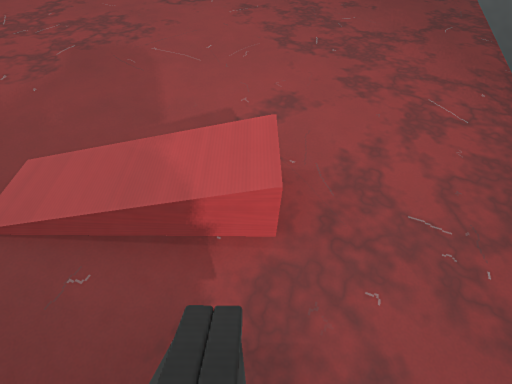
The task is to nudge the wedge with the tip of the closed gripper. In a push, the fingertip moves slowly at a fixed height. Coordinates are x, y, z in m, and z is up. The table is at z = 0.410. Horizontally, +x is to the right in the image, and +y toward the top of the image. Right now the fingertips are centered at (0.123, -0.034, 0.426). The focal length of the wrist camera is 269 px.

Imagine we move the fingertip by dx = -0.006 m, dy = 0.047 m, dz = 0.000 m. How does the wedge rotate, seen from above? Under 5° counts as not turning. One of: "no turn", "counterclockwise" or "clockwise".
counterclockwise

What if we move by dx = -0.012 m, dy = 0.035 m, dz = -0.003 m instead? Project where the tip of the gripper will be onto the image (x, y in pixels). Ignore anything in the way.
(192, 217)
